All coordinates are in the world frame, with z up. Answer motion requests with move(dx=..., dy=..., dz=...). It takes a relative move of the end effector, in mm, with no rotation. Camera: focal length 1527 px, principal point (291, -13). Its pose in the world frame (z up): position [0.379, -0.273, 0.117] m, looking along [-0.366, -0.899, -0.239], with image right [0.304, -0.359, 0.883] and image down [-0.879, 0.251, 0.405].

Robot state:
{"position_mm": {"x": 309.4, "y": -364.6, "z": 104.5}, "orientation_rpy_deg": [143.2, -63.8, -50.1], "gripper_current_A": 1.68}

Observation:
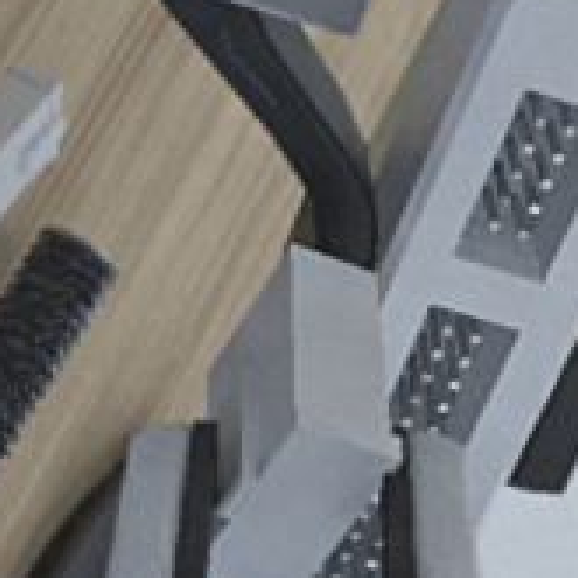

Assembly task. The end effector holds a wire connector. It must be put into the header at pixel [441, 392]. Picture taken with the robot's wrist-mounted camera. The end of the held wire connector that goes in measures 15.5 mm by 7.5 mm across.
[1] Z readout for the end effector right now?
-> 104.5 mm
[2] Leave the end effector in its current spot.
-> move(dx=0.0, dy=0.0, dz=0.0)
